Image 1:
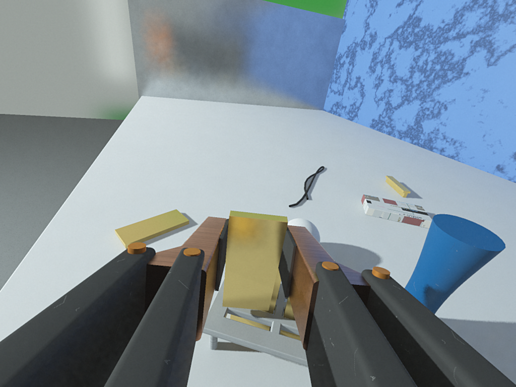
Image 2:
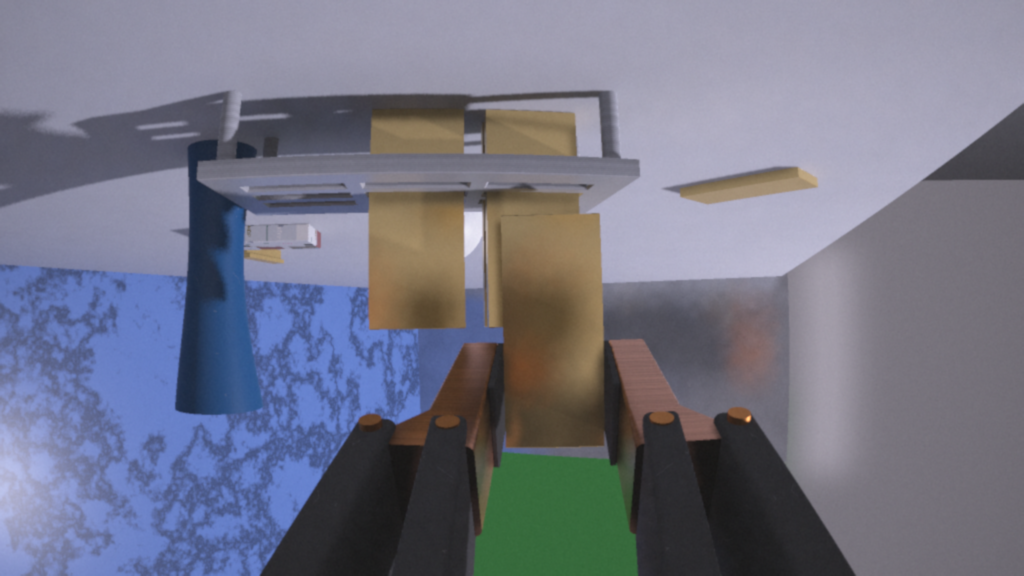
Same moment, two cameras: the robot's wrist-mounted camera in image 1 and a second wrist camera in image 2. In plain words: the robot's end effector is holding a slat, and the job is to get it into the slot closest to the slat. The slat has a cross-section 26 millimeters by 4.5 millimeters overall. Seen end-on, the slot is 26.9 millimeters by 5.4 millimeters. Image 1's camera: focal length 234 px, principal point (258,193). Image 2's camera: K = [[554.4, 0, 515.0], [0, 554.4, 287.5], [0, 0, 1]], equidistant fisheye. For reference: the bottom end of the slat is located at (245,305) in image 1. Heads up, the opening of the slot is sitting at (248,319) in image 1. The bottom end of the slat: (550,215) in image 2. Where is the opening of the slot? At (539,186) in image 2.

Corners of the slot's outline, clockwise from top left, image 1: (228,308), (272,321), (270,330), (224,316)
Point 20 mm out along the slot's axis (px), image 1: (252,295)
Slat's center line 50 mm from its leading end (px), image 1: (255,236)
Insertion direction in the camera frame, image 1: [-0.12, 0.87, 0.48]
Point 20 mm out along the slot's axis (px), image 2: (541,261)
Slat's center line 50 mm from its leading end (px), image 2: (554,404)
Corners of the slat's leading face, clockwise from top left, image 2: (500,215), (599,212), (598,215), (502,218)
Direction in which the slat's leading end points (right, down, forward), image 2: [-0.02, -1.00, 0.05]
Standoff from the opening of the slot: 7 mm
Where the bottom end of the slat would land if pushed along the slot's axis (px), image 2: (549,188)
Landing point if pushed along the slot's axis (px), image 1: (244,313)
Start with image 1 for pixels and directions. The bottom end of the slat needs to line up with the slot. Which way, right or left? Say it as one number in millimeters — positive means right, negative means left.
+3
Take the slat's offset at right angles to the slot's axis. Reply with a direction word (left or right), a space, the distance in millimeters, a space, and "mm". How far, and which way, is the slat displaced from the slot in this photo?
left 3 mm
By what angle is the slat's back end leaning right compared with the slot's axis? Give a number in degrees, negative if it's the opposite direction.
0
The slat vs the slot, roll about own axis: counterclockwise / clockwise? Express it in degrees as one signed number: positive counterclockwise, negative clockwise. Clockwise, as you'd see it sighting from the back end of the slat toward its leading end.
+13
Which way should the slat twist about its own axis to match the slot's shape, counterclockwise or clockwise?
Clockwise
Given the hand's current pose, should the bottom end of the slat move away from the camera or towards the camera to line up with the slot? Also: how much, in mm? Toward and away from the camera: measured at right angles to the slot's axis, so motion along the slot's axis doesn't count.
Towards, 3 mm
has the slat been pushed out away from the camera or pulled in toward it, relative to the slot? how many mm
pushed out away from the camera, 3 mm
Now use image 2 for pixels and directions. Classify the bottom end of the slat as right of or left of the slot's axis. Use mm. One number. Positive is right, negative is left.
+3
